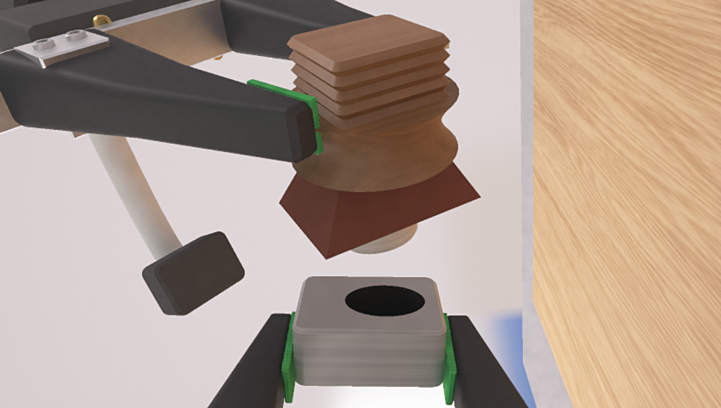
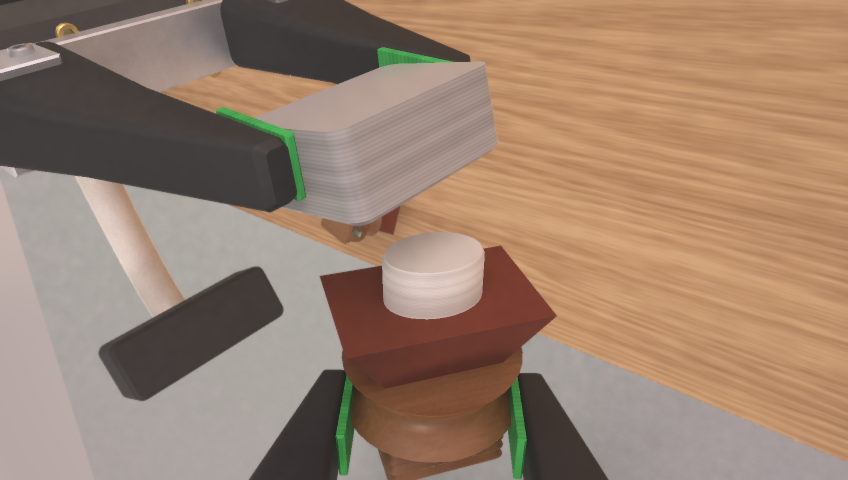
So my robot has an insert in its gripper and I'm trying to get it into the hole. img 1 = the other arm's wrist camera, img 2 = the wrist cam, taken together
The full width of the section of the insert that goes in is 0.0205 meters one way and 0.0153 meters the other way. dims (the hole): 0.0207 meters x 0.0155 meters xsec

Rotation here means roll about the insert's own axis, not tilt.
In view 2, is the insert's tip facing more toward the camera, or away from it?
toward
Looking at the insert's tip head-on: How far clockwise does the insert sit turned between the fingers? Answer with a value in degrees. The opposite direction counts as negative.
-19
